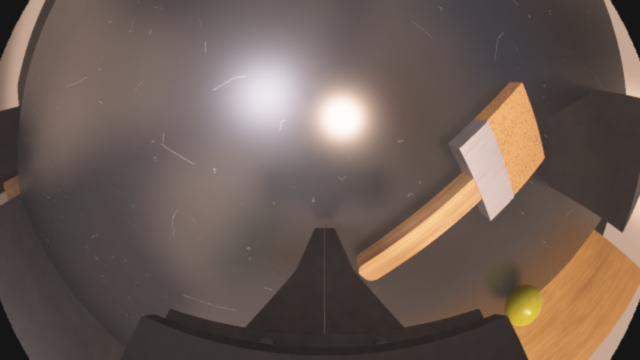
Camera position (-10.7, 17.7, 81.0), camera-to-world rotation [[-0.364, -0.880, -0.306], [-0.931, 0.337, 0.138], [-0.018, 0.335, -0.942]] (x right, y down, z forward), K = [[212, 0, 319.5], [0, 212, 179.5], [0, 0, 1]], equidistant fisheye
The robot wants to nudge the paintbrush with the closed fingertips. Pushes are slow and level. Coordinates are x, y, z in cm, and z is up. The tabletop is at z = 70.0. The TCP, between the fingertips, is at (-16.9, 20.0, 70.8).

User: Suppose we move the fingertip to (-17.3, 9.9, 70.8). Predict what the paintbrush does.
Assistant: It slides along with almost no turn.
